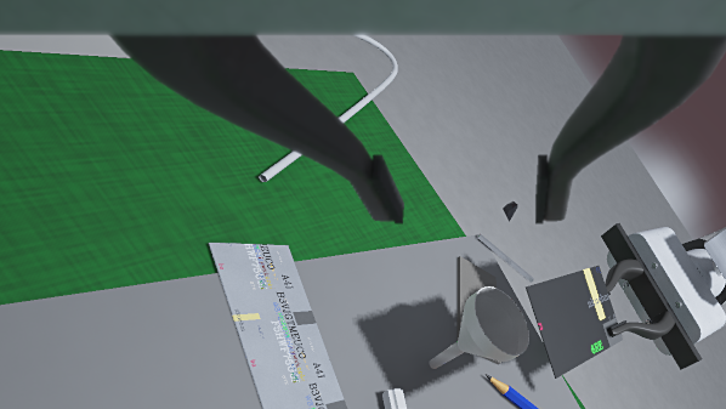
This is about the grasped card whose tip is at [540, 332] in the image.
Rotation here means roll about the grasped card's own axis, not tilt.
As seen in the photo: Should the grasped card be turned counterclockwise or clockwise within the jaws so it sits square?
counterclockwise
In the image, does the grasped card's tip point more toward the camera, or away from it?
toward
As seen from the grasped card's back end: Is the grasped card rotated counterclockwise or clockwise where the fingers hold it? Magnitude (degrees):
15° counterclockwise
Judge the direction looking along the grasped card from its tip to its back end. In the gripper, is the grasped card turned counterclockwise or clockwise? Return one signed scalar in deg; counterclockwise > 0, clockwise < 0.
-15
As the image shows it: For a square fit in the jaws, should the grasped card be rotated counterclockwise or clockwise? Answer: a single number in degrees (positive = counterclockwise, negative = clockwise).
15
